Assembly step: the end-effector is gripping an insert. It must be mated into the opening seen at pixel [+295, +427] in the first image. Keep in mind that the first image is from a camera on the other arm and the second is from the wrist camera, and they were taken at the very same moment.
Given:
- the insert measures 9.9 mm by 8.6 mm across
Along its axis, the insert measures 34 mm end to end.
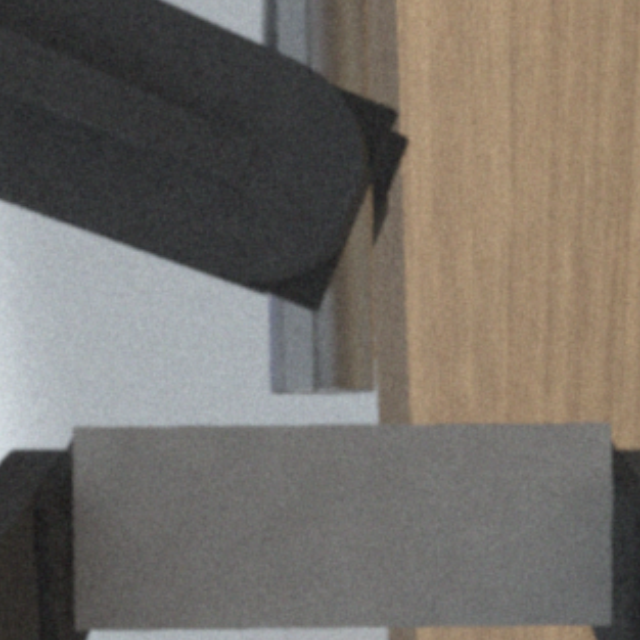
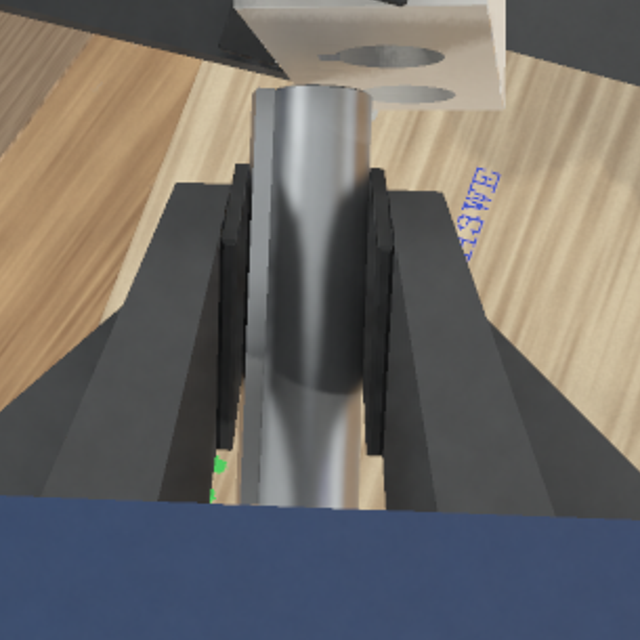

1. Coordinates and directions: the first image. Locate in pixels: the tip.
(322, 392)
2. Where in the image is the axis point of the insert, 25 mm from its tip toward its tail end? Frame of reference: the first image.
(315, 79)
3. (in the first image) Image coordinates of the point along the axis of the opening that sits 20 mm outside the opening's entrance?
(293, 188)
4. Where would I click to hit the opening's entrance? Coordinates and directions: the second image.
(389, 57)
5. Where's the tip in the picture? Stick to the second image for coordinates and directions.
(321, 94)
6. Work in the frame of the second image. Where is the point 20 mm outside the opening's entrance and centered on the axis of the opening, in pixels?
(385, 301)
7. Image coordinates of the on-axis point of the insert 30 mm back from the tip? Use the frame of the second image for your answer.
(308, 456)
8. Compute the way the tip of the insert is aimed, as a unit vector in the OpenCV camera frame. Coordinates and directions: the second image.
[0.04, -0.99, 0.09]
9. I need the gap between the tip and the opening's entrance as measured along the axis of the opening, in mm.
2.6 mm
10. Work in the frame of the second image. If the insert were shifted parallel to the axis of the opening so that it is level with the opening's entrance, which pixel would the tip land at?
(321, 63)
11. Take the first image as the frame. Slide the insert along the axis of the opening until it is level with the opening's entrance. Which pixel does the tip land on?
(323, 425)
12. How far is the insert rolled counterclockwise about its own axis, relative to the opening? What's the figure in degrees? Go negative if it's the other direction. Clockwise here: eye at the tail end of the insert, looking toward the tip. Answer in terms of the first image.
-20
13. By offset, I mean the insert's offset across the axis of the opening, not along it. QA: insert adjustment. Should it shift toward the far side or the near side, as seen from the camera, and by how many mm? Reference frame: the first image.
Far side, 5.9 mm
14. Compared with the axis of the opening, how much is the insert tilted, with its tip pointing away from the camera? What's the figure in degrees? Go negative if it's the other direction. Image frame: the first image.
+1
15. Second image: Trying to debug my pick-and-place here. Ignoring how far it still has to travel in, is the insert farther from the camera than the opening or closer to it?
Farther
